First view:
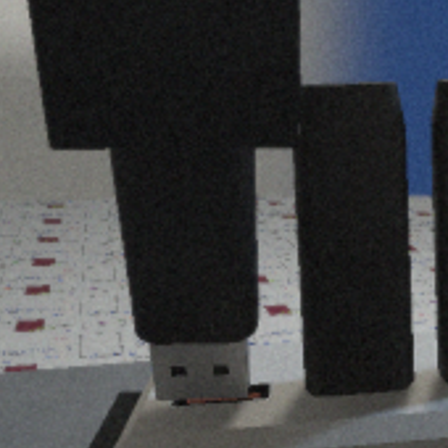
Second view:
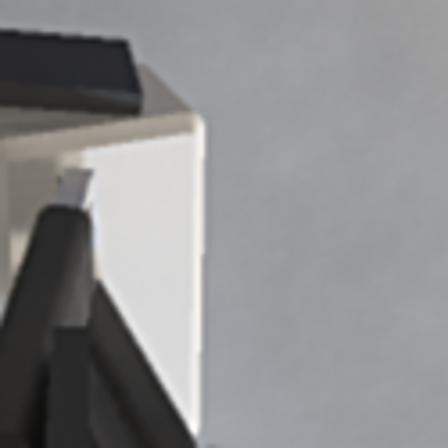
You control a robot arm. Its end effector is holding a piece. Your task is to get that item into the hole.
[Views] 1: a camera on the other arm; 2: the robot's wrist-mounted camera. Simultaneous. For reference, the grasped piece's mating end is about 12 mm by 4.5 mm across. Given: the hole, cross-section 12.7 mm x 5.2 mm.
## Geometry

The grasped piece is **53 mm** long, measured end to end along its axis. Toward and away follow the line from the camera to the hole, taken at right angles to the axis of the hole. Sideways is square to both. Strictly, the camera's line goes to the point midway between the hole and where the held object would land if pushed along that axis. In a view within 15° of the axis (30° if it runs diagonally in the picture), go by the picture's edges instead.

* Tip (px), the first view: (204, 386)
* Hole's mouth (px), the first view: (222, 394)
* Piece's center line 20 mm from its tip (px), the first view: (194, 274)
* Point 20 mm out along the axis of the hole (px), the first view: (213, 250)
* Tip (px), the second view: (80, 202)
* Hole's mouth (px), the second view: (78, 211)
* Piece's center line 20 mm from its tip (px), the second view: (56, 284)
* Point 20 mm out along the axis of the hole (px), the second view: (122, 283)
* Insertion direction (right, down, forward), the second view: [-0.29, -0.29, 0.91]
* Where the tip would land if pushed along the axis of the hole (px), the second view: (77, 198)
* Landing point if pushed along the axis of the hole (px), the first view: (205, 396)

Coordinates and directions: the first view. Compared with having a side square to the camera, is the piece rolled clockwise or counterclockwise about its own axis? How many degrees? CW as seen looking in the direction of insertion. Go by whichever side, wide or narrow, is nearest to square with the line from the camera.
Clockwise, 10°

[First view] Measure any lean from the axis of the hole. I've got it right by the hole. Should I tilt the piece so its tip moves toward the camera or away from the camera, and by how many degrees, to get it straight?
Tip toward the camera, 27°

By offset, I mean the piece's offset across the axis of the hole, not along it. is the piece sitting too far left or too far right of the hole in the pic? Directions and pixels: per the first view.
too far left

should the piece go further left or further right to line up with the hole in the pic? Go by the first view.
further right

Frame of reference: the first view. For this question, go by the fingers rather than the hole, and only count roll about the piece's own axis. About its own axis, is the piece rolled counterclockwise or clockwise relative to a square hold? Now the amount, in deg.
0°
